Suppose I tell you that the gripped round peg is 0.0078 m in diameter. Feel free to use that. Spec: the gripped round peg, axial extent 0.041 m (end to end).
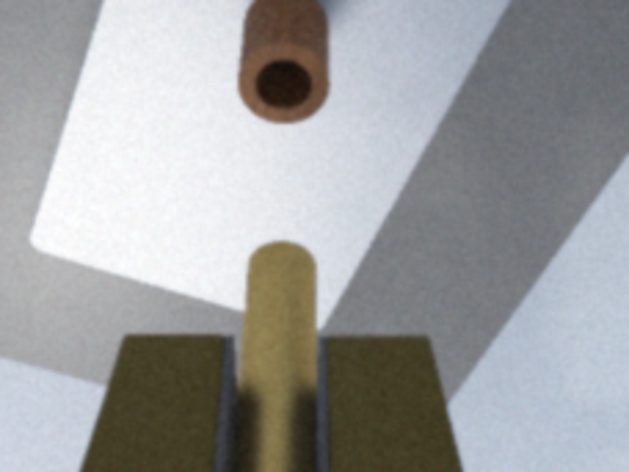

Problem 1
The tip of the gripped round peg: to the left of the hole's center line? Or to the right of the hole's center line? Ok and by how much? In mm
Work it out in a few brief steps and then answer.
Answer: Tip at (281, 267), hole at (283, 84)
Gap along the axis ≈ 40.1 mm
Pushed straight in, it lands at (288, 80)
Its miss has a component of 4.3 px right
Scale that way ≈ 7.24 px/mm
Offset = 4.3 / 7.24 = 0.6 mm
=> 0.6 mm right
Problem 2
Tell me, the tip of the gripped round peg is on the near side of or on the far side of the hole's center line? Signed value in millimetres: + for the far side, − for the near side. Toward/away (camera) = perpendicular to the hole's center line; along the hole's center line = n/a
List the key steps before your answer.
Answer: Tip at (281, 267), hole at (283, 84)
Gap along the axis ≈ 40.1 mm
Pushed straight in, it lands at (288, 80)
Its miss has a component of 5.0 px to the near side
Scale that way ≈ 6.33 px/mm
Offset = 5.0 / 6.33 = 0.8 mm
=> -0.8
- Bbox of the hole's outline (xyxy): [254, 59, 312, 109]
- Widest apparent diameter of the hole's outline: 57 px
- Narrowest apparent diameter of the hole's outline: 50 px
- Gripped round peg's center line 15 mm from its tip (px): (278, 364)
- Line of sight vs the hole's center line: 31 degrees
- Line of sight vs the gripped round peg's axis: 40 degrees
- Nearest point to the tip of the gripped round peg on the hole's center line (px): (276, 272)
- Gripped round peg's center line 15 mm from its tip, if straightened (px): (278, 364)
